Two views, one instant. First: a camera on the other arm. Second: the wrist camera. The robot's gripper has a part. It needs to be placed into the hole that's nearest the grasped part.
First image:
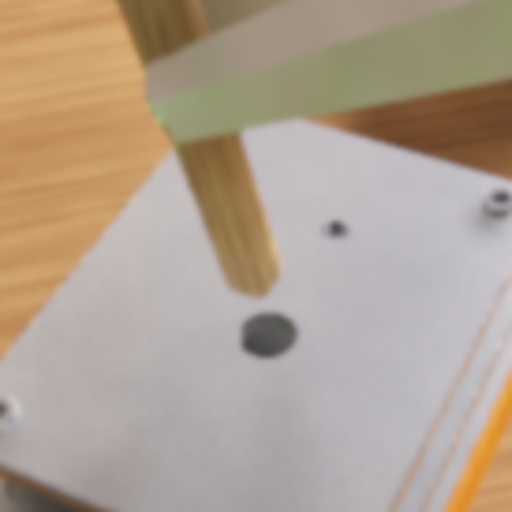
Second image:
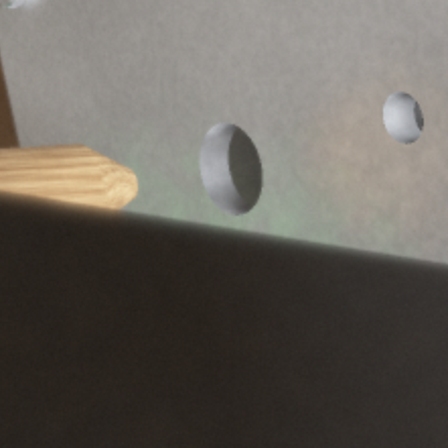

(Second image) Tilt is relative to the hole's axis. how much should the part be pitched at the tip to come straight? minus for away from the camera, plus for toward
-10°
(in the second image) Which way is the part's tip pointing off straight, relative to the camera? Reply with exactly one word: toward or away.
toward
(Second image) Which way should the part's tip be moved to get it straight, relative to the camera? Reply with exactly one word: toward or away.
away
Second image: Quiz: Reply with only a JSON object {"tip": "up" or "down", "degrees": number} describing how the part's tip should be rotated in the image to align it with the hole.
{"tip": "up", "degrees": 2}
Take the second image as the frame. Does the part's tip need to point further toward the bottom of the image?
No
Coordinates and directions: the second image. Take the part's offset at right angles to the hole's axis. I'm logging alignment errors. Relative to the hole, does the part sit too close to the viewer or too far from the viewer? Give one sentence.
It sits too far from the viewer.
